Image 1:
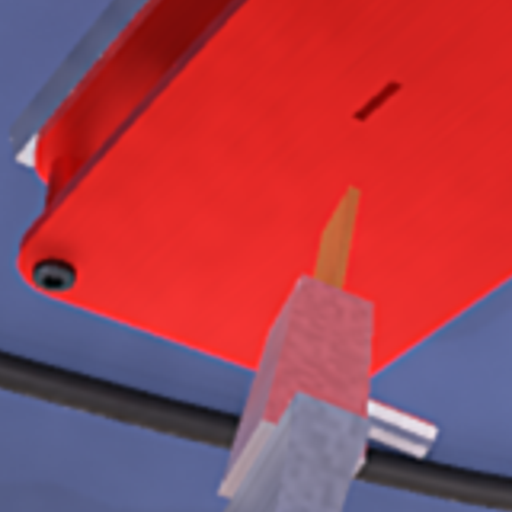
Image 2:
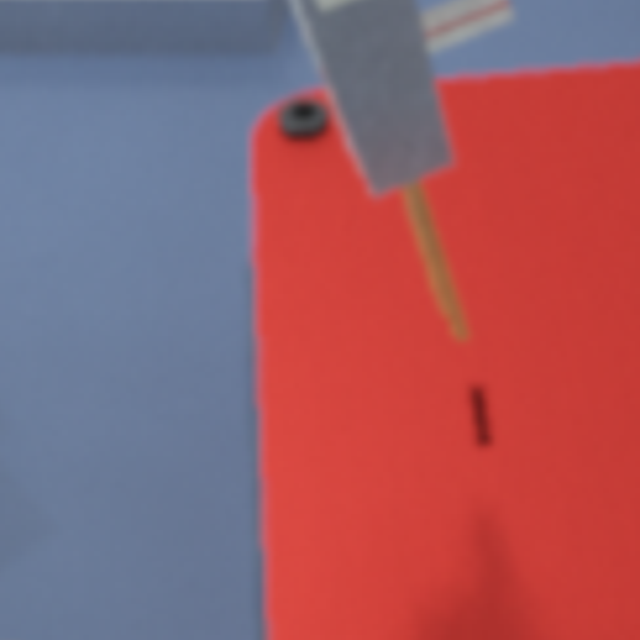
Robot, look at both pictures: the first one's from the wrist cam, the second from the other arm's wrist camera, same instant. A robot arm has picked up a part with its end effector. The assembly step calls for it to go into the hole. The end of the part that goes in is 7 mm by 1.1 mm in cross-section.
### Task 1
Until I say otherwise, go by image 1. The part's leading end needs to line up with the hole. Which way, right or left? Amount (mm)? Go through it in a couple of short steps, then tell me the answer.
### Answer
Tip at [341, 210], hole at [377, 101]
Gap along the axis ≈ 14.3 mm
Pushed straight in, it lands at [343, 106]
Its miss has a component of 33.6 px left
Scale that way ≈ 9.35 px/mm
Offset = 33.6 / 9.35 = 3.6 mm
Answer: right, 3.6 mm
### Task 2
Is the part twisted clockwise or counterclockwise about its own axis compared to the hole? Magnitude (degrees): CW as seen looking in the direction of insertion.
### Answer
counterclockwise, 12 degrees
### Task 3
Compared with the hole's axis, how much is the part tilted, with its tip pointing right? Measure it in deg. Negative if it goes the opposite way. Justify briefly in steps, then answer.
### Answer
Tip at [341, 210]
30 mm back along its center line: [301, 416]
If it were straight, that would be at [335, 469]
The difference has a component of 33.4 px left
At about 10.99 px/mm, that's 33.4 / 10.99 = 3.0 mm
Its rear end leans asin(3.0 / 30) = 6° that way, so its tip points right
Answer: +6
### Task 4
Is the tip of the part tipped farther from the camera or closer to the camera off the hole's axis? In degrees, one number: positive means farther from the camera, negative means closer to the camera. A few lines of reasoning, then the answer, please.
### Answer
If it were straight, the part would be seen about 53° from end-on
It's seen about 38° from end-on
Its rear end leans 53 - 38 = 15° closer to the camera, so its tip points farther from the camera
Answer: +15
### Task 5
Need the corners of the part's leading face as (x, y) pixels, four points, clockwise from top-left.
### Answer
[350, 184], [360, 189], [332, 236], [323, 232]
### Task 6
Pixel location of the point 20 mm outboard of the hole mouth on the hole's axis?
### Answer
[376, 252]
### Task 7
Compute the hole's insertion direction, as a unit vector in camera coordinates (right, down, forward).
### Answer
[0.04, -0.90, 0.43]
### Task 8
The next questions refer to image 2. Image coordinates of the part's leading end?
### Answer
[453, 319]
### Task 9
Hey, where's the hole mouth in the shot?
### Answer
[480, 415]
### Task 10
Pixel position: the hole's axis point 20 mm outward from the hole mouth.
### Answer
[477, 243]
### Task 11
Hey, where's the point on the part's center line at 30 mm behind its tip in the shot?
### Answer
[359, 22]
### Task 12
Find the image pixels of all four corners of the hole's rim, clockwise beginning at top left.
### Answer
[468, 385], [484, 384], [493, 446], [476, 448]
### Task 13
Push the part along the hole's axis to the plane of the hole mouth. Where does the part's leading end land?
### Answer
[456, 441]
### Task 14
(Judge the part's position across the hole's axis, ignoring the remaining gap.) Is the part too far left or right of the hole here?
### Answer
left
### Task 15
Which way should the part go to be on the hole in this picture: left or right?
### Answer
right
